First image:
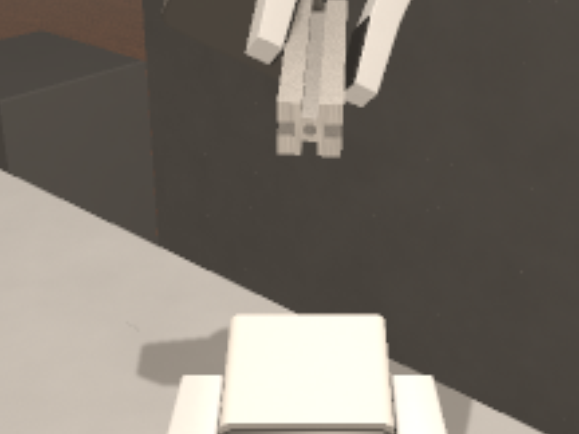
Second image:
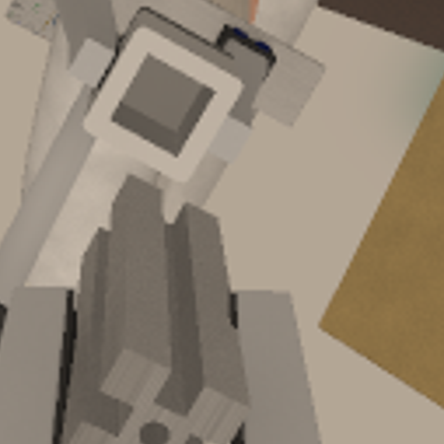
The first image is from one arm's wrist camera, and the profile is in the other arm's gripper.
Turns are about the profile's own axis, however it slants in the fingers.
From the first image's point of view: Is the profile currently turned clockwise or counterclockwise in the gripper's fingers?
Counterclockwise
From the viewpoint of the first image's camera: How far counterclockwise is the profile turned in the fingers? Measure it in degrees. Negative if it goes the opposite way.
27
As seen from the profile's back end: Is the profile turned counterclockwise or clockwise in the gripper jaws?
Clockwise
